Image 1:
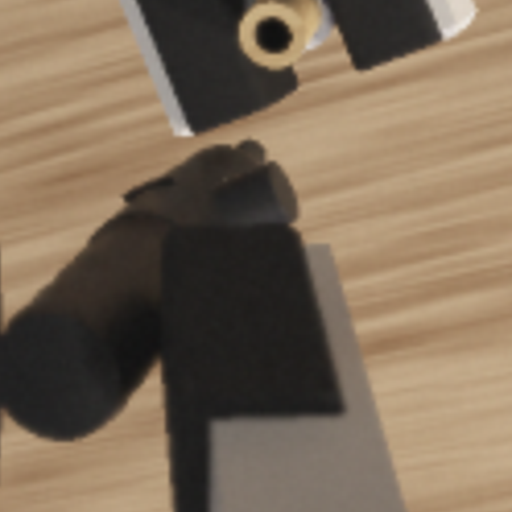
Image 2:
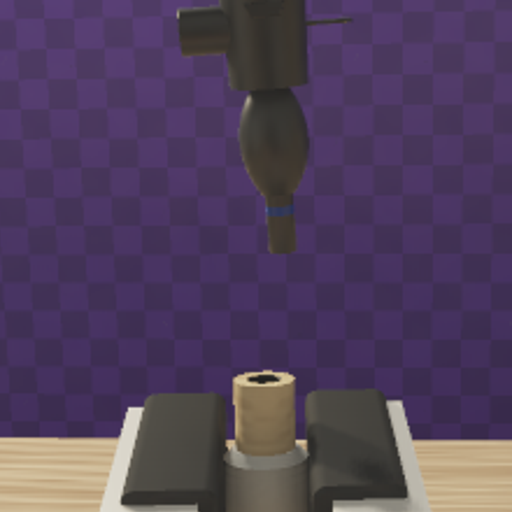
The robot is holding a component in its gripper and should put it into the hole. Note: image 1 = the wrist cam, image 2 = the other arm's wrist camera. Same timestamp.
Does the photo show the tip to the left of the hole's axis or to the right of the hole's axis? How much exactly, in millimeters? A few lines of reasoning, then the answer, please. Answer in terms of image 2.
Tip at [283, 250], hole at [264, 379]
Gap along the axis ≈ 14.5 mm
Pushed straight in, it lands at [285, 363]
Its miss has a component of 22.0 px right
Scale that way ≈ 8.1 px/mm
Offset = 22.0 / 8.1 = 2.7 mm
So: Right, 2.7 mm
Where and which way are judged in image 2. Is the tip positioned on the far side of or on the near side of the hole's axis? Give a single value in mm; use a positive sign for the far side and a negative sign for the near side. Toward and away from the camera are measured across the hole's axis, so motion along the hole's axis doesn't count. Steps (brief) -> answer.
Image 2: tip at [283, 250], hole at [264, 379]
Image 1: tip at [250, 155], hole at [272, 35]
Let g be the gap along the axis, d the offset away from image 2's camera, and s the offset to the right in image 2
s ≈ 2.7 mm
In image 2 it looks 15.9 mm out along the axis: 0.97 g + 0.25 d = 15.9
In image 1 it looks 4.8 mm across the axis (right is positive): 0.84 d - 0.54 s = 4.8
Solving: g = 14.5 mm, d = 7.4 mm
So: 7.4
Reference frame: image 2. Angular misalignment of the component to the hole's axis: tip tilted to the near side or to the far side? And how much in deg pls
Far side, 7°
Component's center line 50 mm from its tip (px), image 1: [106, 319]
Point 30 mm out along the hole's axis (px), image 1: [204, 138]
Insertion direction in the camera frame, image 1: [0.25, -0.32, 0.91]
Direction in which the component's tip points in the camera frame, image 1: [0.25, -0.19, 0.95]
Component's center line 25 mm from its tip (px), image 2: [266, 46]
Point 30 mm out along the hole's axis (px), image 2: [258, 126]
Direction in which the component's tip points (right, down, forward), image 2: [0.07, 0.96, 0.28]
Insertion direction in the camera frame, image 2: [0.01, 0.99, 0.16]
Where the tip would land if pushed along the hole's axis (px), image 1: [279, 105]
